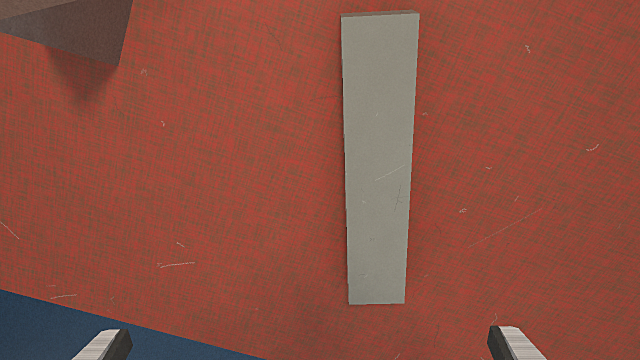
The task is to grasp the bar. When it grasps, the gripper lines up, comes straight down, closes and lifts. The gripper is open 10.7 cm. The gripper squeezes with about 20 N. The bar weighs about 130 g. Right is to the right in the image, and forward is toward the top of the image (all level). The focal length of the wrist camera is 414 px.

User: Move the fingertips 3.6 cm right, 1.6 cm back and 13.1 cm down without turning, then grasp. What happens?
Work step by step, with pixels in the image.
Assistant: Open fingertips: [290, 184] and [470, 180]
Their height above the table: 1.6 cm
Way in: clear.
The fingers overlap it by 0.5 cm from their tips.
Width at the pads: 3.7 cm
Once gripped, the pads press on it head-on.
Weight: about 130 g
Center of mass: [376, 176], 0.2 cm horizontally from the middle of where it's gripped
The pads can hold that.
Answer: It's held firmly, and lifts cleanly.

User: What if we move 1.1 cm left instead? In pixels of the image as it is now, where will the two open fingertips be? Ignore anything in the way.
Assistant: [93, 335] and [448, 332]

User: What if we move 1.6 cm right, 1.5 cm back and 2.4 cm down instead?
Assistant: [210, 315] and [502, 312]

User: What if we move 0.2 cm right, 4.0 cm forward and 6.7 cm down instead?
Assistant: [188, 136] and [455, 128]

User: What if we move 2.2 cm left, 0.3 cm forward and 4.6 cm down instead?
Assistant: [124, 238] and [392, 233]

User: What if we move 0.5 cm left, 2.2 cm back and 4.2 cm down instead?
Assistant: [172, 295] and [430, 292]

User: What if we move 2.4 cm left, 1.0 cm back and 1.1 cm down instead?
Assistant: [82, 329] and [398, 326]
